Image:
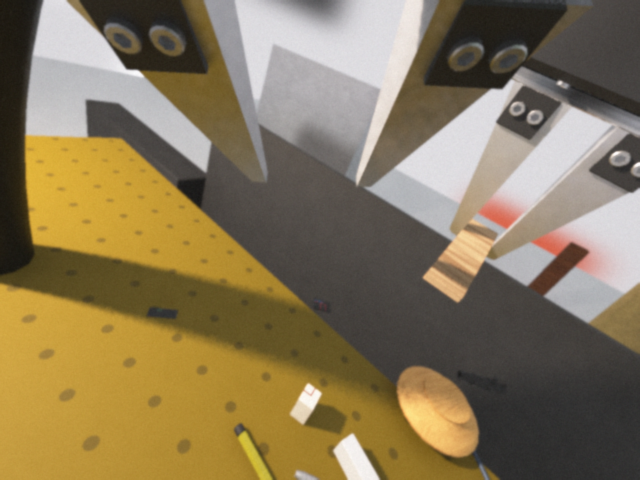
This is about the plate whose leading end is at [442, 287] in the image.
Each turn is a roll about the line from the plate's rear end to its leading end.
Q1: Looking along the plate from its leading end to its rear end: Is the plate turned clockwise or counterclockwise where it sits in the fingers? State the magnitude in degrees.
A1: counterclockwise, 5 degrees
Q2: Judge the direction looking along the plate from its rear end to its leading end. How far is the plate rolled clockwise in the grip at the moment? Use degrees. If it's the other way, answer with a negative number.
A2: 5
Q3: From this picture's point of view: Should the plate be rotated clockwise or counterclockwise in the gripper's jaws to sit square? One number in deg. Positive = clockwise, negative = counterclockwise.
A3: 5
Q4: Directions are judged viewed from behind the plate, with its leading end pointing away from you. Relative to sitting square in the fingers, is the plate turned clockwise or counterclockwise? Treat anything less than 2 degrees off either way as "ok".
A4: clockwise
